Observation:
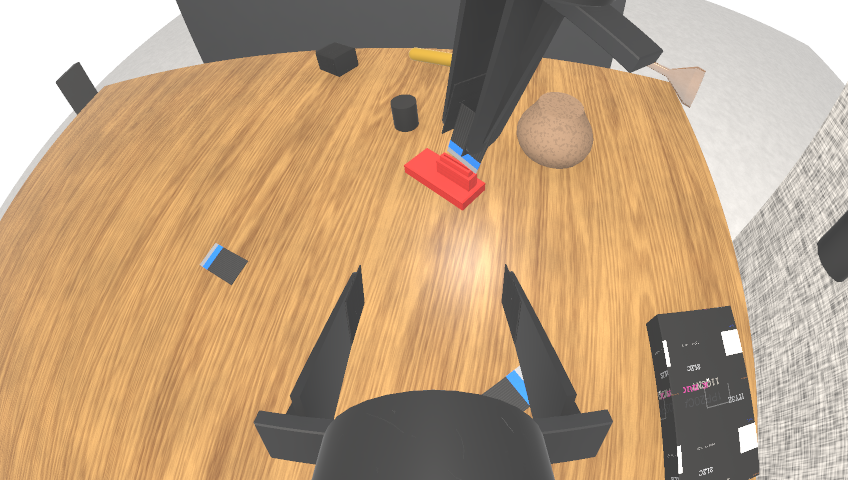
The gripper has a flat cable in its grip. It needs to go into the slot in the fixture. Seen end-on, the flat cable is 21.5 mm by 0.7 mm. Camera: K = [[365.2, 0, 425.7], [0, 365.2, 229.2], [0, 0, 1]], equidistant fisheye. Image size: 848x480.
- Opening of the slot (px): (456, 161)
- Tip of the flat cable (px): (461, 161)
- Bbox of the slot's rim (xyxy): [443, 153, 469, 169]
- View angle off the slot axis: 45°
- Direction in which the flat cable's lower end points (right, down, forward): [-0.13, 0.41, 0.90]
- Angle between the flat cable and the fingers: 0°
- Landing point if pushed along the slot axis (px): (461, 191)
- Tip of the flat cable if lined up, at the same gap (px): (455, 132)

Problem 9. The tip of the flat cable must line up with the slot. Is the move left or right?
Left

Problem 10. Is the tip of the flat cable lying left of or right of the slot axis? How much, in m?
Right, 0.0033 m

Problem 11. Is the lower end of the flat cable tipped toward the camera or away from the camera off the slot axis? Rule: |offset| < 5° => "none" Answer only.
Away

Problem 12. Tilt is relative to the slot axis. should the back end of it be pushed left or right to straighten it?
left

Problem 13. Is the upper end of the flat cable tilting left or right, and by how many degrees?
Right, 12 degrees

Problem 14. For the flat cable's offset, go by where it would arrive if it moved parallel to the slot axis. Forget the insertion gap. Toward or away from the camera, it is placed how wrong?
Too much toward the camera

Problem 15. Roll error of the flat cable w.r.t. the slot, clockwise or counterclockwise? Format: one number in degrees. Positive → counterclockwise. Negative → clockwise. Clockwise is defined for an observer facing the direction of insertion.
2

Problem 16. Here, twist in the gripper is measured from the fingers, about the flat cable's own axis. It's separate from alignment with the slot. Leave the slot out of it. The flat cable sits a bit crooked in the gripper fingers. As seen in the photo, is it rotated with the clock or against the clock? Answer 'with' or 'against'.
against
